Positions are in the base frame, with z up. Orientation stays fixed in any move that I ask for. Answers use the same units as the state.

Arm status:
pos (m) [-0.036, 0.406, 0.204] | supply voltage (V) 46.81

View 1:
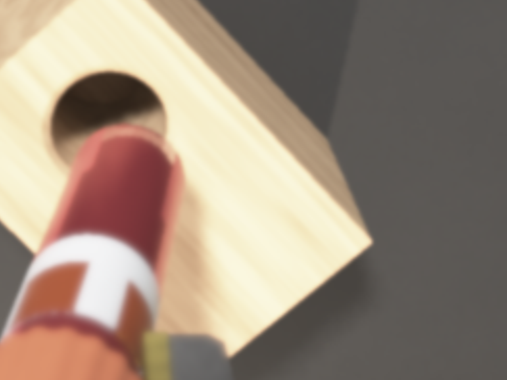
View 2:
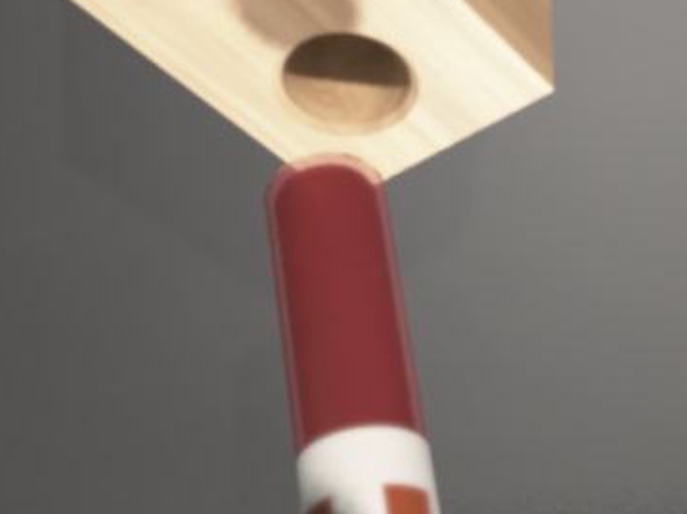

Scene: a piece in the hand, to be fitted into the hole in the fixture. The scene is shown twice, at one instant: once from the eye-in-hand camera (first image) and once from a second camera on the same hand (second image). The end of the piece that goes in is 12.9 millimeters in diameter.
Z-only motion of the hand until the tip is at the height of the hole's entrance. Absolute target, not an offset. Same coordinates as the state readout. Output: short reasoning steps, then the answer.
Now at [-0.036, 0.406, 0.204]
Move by [0.000, 0.000, -0.014]
x: -0.036 + 0.000 = -0.036
y: 0.406 + 0.000 = 0.406
z: 0.204 - 0.014 = 0.190
Answer: [-0.036, 0.406, 0.190]

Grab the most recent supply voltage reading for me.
46.81 V
